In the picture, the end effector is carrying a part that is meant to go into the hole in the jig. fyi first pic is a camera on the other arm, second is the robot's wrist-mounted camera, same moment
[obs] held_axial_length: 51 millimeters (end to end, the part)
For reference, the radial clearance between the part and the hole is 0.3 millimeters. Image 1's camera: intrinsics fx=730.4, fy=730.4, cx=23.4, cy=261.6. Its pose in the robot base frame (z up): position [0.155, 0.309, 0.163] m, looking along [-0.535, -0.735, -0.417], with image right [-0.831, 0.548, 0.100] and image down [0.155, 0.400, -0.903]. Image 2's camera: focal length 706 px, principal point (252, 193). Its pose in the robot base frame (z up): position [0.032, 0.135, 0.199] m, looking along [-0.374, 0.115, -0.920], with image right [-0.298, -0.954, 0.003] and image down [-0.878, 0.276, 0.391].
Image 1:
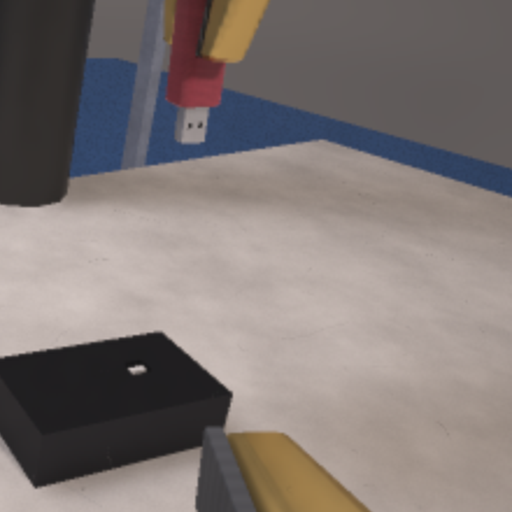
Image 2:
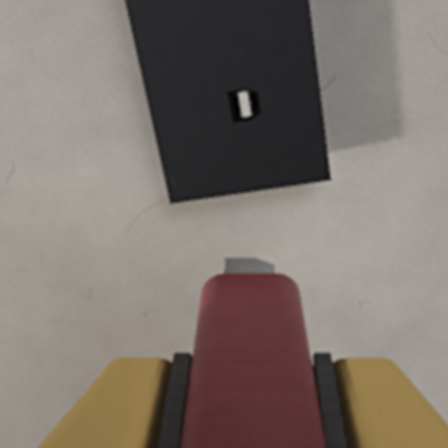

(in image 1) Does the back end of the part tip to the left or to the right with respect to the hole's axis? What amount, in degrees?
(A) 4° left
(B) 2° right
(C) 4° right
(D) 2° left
A
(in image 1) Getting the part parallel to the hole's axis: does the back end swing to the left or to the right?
Right
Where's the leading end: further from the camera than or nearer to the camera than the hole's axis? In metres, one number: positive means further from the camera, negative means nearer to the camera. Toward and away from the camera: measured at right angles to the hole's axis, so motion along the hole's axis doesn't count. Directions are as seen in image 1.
0.0027
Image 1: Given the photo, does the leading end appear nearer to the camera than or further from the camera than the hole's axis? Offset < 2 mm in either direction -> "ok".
Further
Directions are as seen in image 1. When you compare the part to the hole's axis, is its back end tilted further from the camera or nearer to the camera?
Nearer
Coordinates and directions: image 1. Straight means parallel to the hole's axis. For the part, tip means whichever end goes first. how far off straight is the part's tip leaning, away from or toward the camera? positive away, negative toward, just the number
+2°
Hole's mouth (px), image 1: (137, 366)
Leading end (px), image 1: (187, 140)
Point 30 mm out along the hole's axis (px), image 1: (151, 294)
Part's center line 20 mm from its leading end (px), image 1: (195, 76)
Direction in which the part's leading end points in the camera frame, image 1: [-0.03, 0.90, 0.43]
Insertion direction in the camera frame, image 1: [-0.10, 0.90, 0.42]
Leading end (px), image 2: (249, 281)
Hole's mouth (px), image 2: (244, 105)
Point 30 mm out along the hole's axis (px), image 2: (243, 143)
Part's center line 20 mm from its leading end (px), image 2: (251, 352)
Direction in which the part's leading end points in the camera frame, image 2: [-0.01, -0.32, 0.95]
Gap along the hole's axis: 0.0848 m
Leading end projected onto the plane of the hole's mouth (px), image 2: (250, 116)
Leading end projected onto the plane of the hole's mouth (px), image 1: (142, 364)
